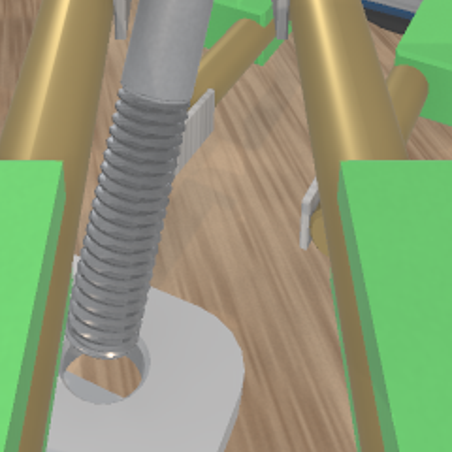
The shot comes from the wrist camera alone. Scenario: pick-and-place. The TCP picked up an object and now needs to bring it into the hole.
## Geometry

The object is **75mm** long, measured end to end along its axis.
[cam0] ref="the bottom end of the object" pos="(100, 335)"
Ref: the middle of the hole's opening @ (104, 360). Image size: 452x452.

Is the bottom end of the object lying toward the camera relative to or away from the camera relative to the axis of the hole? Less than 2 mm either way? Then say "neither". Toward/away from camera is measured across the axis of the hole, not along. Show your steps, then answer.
Bottom at (100, 335), hole at (104, 360)
Gap along the axis ≈ 4.8 mm
Pushed straight in, it lands at (97, 361)
Its miss has a component of 1.3 px toward the camera
Scale that way ≈ 5.74 px/mm
Offset = 1.3 / 5.74 = 0.2 mm
So: neither
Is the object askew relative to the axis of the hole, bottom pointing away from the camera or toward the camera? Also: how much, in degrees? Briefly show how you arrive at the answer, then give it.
If it were straight, the object would be seen about 45° from end-on
It's seen about 59° from end-on
Its back end leans 59 - 45 = 14° away from the camera, so its bottom points toward the camera
So: 14° toward
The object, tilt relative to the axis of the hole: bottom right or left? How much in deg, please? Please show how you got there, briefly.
Bottom at (100, 335)
30 mm back along its center line: (144, 142)
If it were straight, that would be at (116, 163)
The difference has a component of 26.5 px right
At about 6.55 px/mm, that's 26.5 / 6.55 = 4.0 mm
Its back end leans asin(4.0 / 30) = 8° that way, so its bottom points left
So: 8° left
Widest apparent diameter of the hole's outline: 82 px
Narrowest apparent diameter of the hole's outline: 73 px
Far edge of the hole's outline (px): (107, 325)
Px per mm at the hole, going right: 6.4
